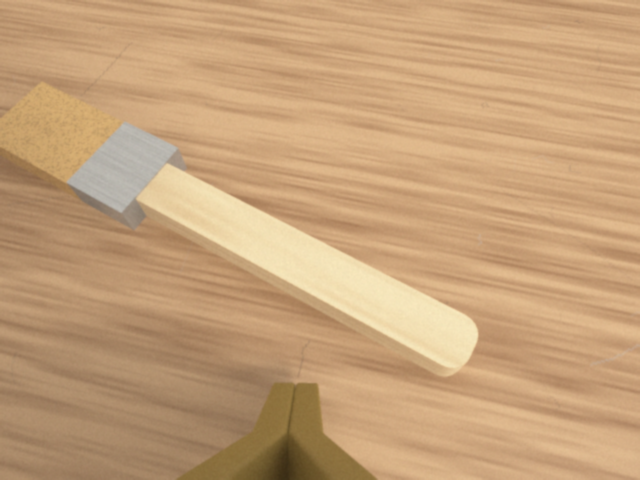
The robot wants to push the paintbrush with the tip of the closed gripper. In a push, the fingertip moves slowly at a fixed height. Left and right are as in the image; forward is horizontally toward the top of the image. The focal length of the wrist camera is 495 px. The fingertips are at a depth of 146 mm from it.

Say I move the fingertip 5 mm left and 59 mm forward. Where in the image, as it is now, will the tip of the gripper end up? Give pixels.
(284, 240)

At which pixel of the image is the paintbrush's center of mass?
(184, 204)

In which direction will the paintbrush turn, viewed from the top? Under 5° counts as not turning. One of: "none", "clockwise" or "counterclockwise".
counterclockwise

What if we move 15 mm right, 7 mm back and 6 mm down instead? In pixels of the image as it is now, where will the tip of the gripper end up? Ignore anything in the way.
(346, 444)

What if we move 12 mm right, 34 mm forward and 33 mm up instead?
(335, 267)
